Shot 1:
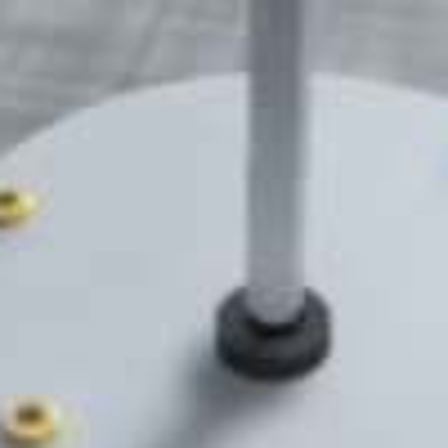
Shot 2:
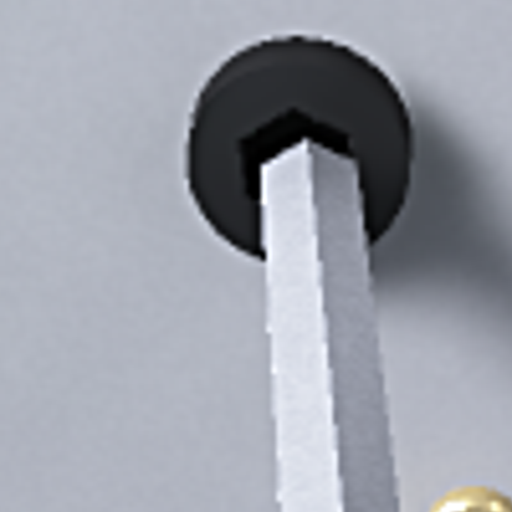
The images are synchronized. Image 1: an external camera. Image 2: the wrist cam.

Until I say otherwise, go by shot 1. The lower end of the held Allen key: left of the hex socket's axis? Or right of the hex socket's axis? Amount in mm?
0.1 mm right

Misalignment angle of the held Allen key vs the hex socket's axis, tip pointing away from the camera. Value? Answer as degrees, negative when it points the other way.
5

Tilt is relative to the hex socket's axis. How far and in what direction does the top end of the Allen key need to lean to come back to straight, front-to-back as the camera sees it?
5° away from the camera

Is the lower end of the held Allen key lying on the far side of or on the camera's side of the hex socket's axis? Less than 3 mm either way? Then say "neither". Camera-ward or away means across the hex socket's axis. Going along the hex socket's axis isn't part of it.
neither
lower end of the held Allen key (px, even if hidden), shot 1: (274, 305)
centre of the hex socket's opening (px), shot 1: (273, 318)
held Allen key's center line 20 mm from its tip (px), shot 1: (277, 184)
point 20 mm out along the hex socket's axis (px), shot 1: (272, 187)
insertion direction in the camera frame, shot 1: [-0.01, 0.77, 0.64]
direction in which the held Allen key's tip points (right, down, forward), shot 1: [-0.03, 0.71, 0.71]
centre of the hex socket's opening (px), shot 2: (298, 167)
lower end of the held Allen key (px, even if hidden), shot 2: (309, 187)
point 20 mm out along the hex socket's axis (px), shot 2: (276, 322)
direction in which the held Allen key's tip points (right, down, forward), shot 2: [-0.10, -0.56, 0.83]
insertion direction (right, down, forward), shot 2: [0.00, -0.56, 0.83]
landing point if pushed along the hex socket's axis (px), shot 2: (311, 167)
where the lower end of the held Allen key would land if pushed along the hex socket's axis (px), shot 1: (274, 323)

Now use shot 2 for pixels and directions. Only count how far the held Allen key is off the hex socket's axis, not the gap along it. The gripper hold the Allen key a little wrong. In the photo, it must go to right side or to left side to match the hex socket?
Left side

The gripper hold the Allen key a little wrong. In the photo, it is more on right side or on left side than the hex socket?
Right side

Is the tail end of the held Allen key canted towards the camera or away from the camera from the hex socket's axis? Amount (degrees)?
1° towards
